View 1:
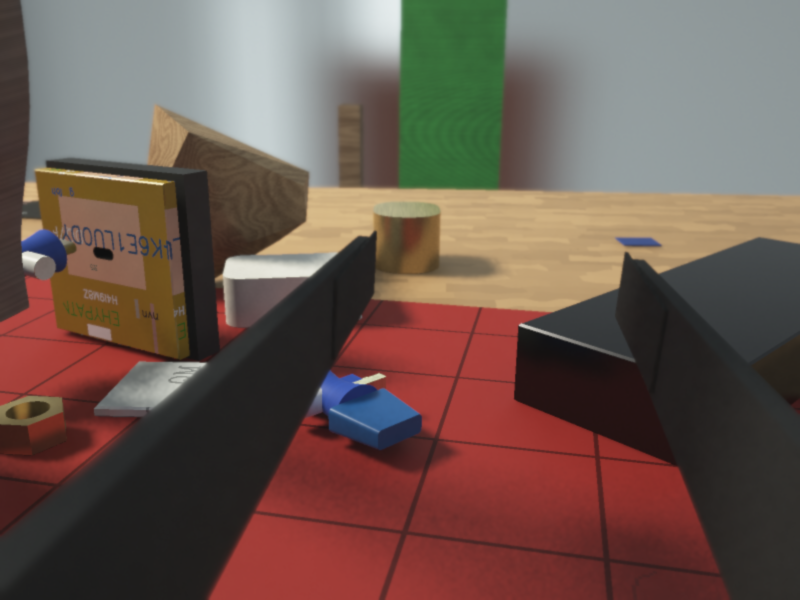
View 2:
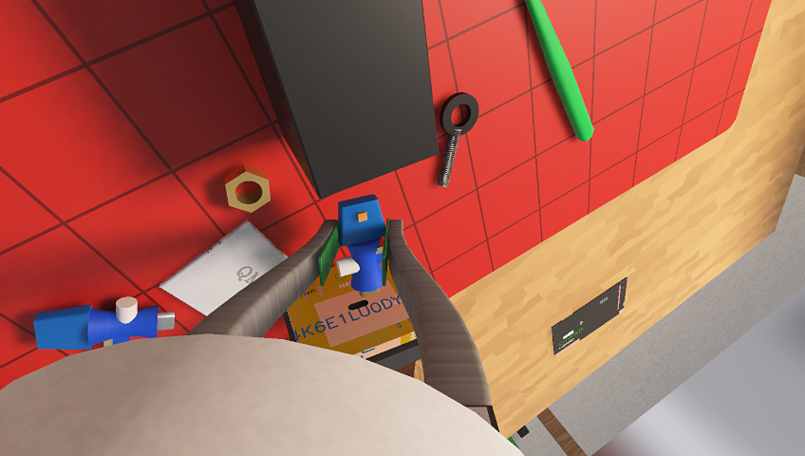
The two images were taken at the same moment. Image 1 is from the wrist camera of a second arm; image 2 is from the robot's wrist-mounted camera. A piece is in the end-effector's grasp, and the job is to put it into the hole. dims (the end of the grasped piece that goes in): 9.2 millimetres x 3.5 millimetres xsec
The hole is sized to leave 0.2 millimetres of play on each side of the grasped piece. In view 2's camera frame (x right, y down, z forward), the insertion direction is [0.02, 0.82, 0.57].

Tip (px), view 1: (67, 245)
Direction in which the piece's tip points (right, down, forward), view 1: [0.47, -0.33, 0.82]
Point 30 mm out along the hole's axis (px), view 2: (352, 253)
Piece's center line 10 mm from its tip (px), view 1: (39, 254)
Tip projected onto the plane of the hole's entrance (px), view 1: (91, 239)
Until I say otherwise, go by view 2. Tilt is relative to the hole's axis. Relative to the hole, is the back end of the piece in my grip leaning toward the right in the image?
No
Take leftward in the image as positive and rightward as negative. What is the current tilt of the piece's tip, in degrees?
-2°
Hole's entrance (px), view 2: (358, 305)
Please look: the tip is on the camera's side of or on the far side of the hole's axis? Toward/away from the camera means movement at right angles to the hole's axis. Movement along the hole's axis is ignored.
Camera's side
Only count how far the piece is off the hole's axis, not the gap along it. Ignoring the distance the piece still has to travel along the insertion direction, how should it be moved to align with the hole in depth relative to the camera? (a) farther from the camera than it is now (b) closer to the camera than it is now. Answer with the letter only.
a
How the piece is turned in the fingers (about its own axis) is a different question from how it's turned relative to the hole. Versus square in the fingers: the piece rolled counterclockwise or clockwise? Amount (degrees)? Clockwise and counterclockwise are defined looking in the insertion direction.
22° counterclockwise
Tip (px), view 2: (369, 292)
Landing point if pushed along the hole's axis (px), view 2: (371, 307)
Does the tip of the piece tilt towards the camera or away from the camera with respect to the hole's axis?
Towards
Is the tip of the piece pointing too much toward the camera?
Yes
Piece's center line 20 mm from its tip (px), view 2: (365, 255)
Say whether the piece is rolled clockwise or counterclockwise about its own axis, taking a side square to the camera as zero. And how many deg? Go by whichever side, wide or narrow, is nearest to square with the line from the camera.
13° counterclockwise
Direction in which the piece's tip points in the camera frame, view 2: [0.06, 0.85, 0.52]
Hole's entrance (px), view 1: (103, 253)
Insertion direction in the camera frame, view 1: [0.48, -0.26, 0.84]
